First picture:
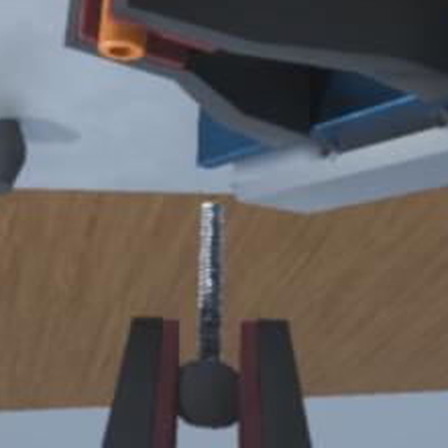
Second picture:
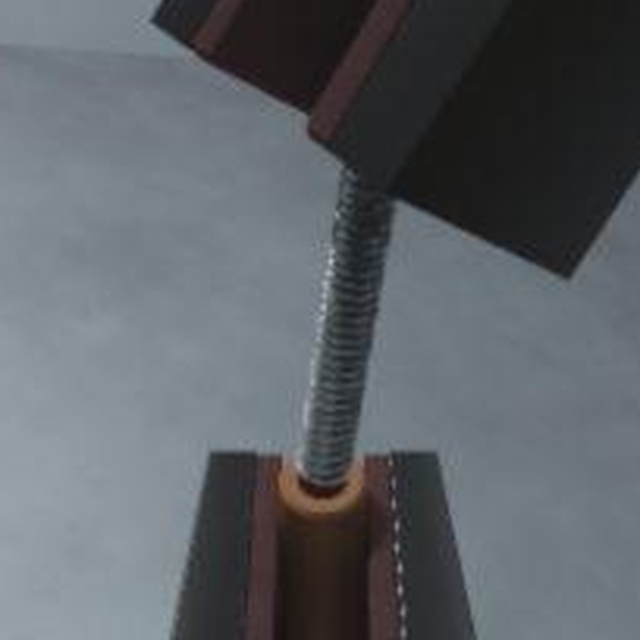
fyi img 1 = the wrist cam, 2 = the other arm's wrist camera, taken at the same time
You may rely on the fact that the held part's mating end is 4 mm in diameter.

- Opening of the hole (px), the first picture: [121, 51]
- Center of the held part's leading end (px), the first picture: [212, 206]
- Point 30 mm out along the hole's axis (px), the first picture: [106, 228]
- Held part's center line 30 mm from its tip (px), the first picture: [208, 400]
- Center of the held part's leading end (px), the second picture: [323, 466]
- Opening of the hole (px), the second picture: [322, 478]
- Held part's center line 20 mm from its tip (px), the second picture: [366, 208]
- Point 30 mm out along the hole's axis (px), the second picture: [322, 208]
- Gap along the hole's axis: 23.8 mm
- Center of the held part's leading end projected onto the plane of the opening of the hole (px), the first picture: [215, 78]
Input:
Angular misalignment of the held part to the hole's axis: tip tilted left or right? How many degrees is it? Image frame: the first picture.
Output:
Right, 1°
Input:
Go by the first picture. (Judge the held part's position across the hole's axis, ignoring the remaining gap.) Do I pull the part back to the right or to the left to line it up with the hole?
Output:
left
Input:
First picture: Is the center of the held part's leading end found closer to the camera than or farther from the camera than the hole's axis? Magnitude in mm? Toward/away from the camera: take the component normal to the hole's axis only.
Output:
Farther, 11.5 mm
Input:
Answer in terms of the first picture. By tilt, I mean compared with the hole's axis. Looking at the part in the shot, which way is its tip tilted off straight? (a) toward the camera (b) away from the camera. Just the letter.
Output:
b
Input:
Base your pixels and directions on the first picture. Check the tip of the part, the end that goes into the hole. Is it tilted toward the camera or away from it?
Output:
Away from it
